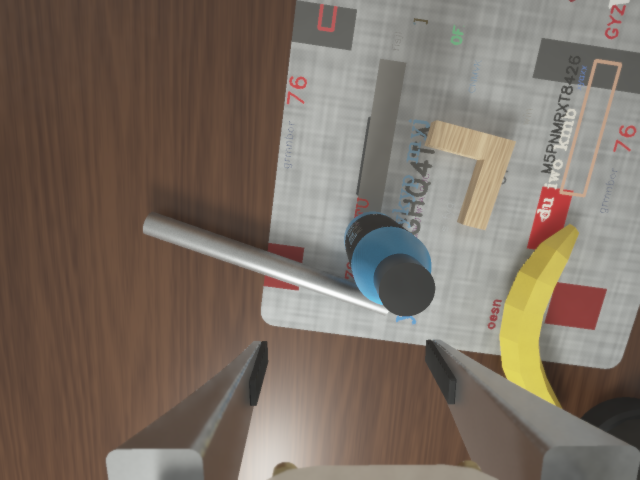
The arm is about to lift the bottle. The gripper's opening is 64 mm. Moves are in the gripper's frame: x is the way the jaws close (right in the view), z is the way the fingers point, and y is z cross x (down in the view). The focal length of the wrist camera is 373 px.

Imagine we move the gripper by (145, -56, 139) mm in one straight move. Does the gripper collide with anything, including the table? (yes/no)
yes

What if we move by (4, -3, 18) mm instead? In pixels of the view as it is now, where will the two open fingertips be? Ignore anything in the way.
(282, 326) and (423, 325)

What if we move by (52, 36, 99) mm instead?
(365, 329) and (458, 328)
